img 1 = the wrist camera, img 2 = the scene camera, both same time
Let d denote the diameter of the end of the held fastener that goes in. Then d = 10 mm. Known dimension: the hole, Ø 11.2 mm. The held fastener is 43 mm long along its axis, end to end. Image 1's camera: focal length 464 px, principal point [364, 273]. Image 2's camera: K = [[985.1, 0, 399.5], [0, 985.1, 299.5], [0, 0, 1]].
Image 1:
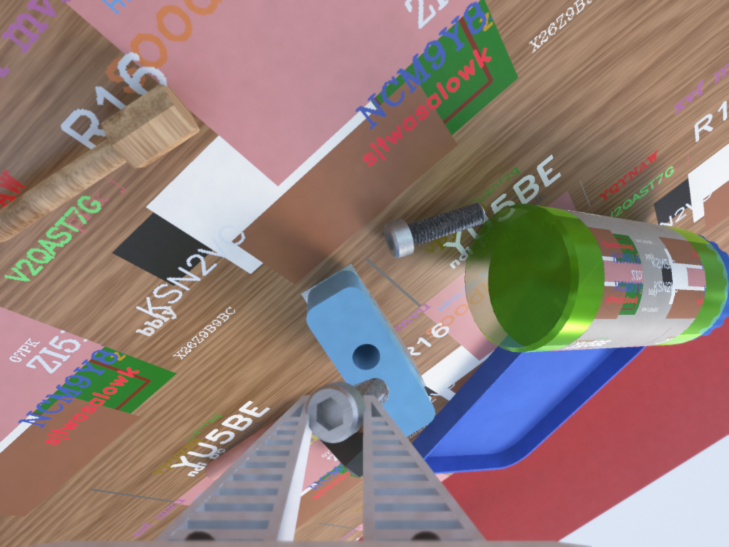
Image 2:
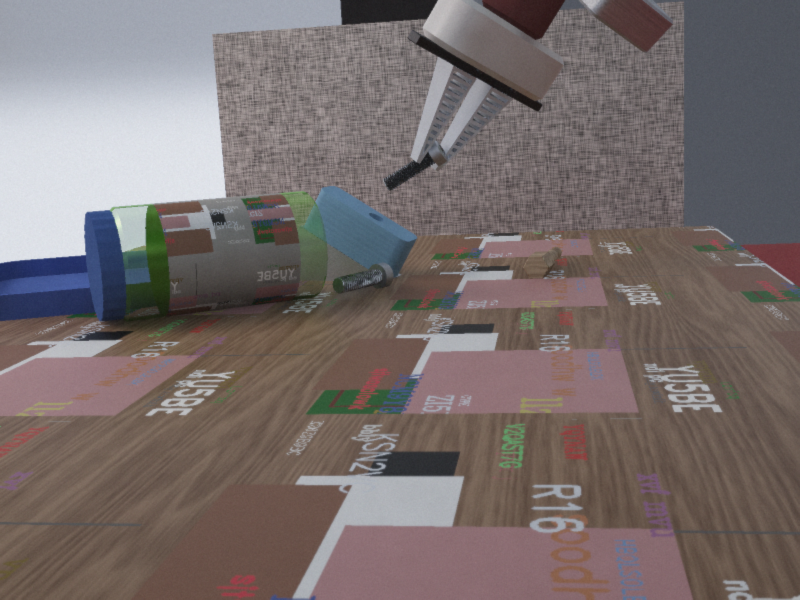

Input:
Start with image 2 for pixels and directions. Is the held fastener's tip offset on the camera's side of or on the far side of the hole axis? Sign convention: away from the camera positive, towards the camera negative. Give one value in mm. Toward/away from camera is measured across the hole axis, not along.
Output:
+2

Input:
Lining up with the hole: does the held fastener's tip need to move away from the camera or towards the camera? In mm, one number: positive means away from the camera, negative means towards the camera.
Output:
-2

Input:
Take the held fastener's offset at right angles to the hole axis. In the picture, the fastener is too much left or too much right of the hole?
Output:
Too much left

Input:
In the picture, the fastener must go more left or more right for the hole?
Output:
More right

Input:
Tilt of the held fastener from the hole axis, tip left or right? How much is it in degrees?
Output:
Left, 31 deg
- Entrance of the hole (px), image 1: [366, 356]
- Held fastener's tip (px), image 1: [376, 391]
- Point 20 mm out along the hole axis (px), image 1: [372, 379]
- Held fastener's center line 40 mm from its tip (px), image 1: [334, 412]
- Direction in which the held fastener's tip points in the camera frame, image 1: [0.32, 0.10, 0.94]
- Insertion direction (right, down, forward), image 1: [-0.10, -0.23, 0.97]
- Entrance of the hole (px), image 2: [376, 217]
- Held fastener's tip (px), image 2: [386, 185]
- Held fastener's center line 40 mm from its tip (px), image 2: [438, 152]
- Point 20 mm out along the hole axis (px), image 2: [390, 191]
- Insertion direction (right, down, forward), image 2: [-0.44, 0.83, 0.34]
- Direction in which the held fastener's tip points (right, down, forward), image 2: [-0.84, 0.50, 0.22]
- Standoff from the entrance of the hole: 22 mm
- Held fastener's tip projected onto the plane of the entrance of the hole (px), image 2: [372, 214]
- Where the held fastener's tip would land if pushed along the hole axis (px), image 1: [369, 365]

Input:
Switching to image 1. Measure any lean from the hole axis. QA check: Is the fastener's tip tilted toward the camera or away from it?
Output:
The tip is tilted 25° away from the camera.

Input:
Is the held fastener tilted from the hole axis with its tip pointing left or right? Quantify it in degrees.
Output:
Right, 19 deg
